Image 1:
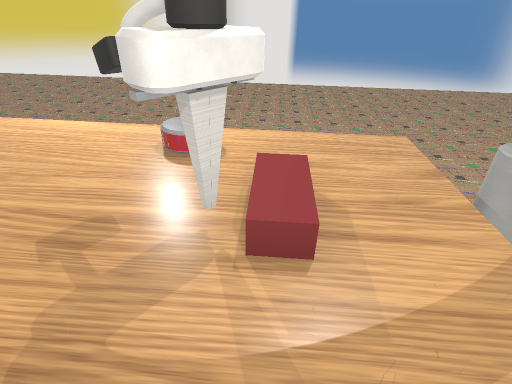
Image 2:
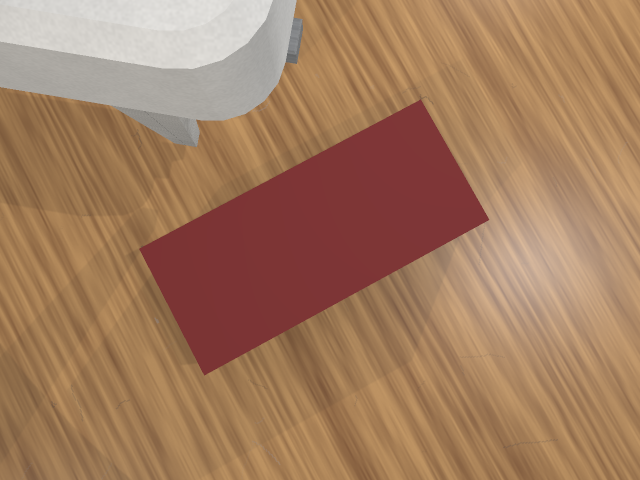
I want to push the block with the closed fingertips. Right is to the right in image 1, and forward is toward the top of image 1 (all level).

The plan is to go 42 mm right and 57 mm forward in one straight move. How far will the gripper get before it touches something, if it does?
About 60 mm
